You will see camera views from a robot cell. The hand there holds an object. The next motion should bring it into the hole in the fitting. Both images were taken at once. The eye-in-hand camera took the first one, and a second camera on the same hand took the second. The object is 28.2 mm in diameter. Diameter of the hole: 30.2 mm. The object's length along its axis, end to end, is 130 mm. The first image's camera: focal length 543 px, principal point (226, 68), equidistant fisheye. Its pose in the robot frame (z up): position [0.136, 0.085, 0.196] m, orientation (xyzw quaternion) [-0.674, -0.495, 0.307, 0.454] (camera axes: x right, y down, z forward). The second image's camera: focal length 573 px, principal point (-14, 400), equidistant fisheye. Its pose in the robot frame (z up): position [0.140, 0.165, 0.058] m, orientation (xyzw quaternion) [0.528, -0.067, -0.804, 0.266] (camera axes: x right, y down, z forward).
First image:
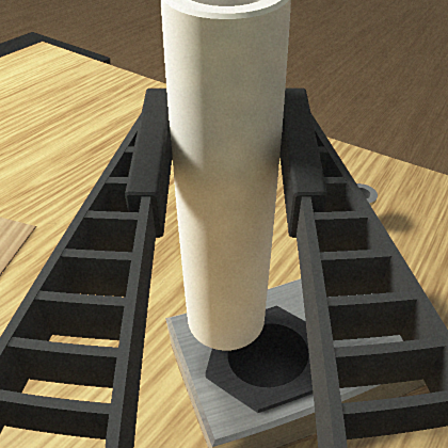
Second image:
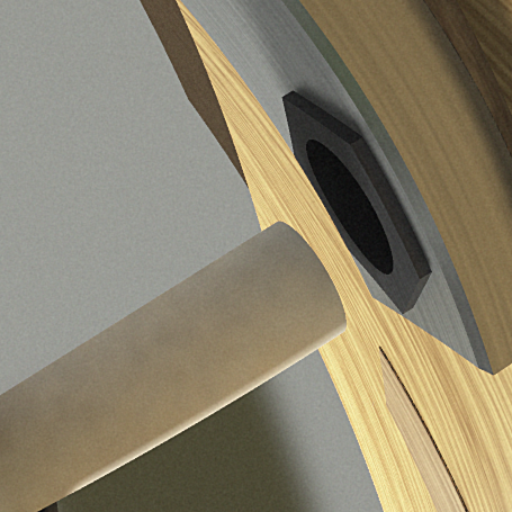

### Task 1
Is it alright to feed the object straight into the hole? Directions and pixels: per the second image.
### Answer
No. Tilt the object's tail end 8 deg to the far side, pivoting on its leading end. Move the object 7.9 mm toward the top of the picture and 15.5 mm to the near side. Then guide it straight in.
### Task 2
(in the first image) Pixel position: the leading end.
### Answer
(226, 317)
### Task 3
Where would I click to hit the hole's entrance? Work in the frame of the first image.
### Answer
(268, 354)
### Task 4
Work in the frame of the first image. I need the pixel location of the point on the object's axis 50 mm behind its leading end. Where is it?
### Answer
(226, 232)
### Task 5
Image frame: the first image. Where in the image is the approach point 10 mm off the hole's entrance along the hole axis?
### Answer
(268, 339)
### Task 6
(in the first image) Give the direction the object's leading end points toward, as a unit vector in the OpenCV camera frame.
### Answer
[0.00, 0.84, 0.54]
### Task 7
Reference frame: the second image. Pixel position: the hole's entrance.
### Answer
(349, 206)
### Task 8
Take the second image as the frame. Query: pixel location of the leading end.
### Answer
(310, 277)
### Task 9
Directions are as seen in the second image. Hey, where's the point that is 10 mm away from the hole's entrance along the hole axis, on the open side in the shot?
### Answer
(309, 231)
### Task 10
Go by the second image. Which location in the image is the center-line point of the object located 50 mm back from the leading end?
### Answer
(123, 392)
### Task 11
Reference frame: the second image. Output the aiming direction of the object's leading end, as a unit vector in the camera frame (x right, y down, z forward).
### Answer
[0.80, -0.50, -0.32]
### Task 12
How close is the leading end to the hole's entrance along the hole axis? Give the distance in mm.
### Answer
12.7 mm
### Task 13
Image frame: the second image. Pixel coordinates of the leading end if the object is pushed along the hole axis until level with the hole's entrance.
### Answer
(355, 248)
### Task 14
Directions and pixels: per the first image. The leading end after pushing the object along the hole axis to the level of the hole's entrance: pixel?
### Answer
(228, 337)
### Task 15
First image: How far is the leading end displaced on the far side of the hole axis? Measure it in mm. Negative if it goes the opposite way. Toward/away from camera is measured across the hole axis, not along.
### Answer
9.4
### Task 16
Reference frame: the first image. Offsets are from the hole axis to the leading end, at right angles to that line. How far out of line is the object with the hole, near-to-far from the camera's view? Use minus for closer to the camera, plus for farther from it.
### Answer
+9.4 mm
